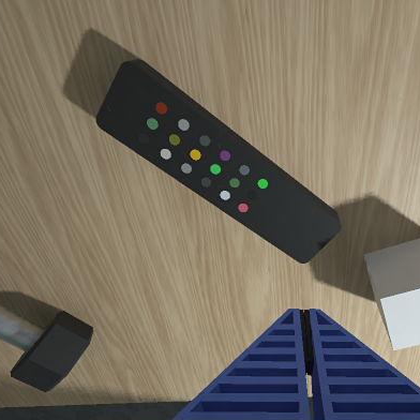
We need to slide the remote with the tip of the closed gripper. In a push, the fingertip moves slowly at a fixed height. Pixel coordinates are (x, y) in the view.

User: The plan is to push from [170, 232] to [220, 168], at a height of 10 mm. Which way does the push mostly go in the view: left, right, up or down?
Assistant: up

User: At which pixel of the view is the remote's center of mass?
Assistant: [231, 174]

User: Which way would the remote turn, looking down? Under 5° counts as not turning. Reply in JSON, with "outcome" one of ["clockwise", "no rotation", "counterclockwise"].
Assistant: {"outcome": "clockwise"}
